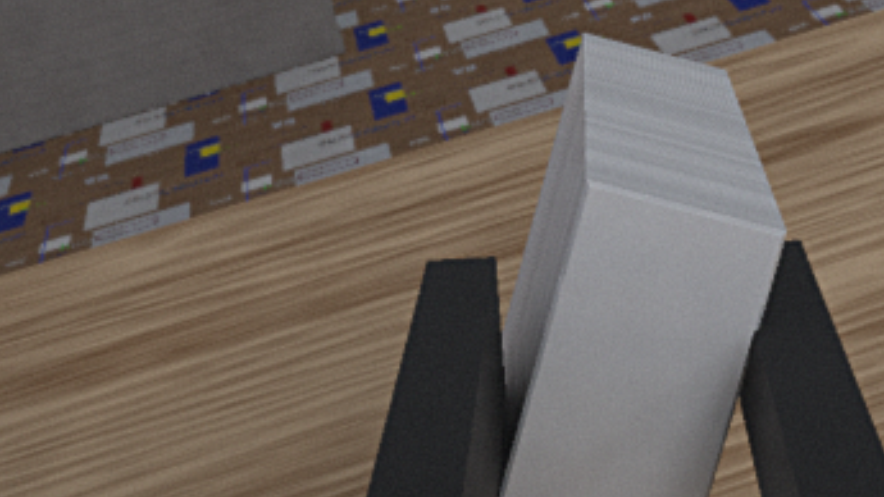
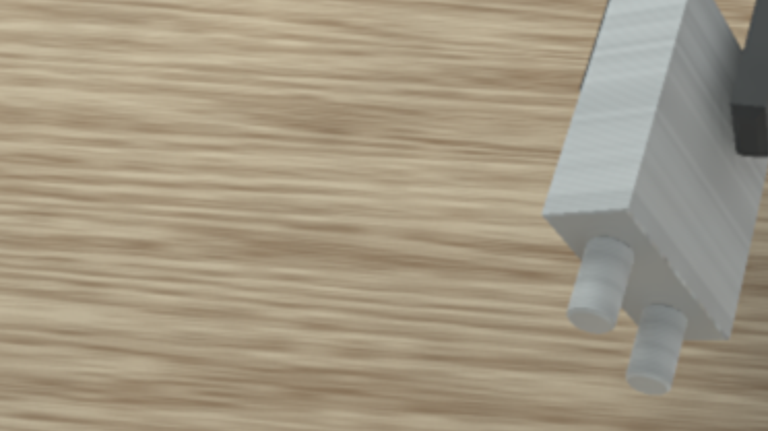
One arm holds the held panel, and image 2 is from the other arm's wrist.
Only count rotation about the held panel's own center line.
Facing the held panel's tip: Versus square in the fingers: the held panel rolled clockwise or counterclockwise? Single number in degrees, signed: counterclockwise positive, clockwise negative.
18.4
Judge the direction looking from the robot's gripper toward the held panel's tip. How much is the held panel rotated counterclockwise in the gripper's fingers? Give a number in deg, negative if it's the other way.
-18.4
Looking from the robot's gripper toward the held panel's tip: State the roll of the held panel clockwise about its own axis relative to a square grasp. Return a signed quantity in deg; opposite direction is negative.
18.4
